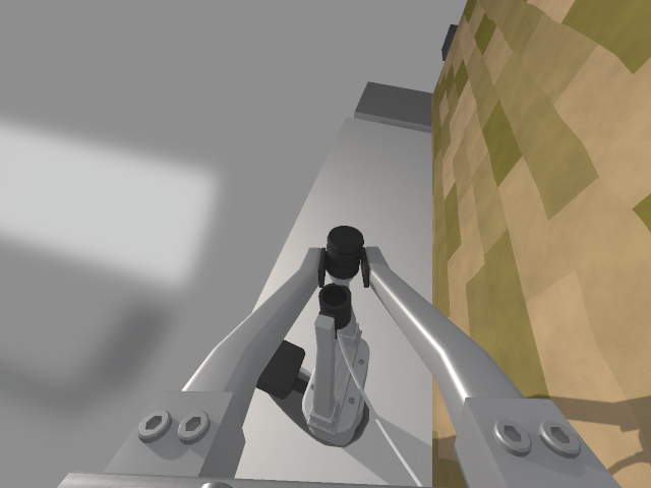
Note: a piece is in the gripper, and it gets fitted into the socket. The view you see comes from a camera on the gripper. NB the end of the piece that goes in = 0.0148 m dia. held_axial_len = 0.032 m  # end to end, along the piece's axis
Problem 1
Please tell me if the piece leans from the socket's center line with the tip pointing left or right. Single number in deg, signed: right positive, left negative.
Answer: -5.8
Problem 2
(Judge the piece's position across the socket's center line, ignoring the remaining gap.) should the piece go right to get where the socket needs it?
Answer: no
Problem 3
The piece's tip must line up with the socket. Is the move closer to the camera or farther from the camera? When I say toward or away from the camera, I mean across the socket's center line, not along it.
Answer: closer
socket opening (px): (334, 295)
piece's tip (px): (340, 278)
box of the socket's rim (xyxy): [322, 285, 347, 306]
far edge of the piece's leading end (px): (340, 271)
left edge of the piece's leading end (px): (331, 277)
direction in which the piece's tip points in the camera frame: [-0.04, 0.74, 0.67]
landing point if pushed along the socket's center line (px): (341, 288)
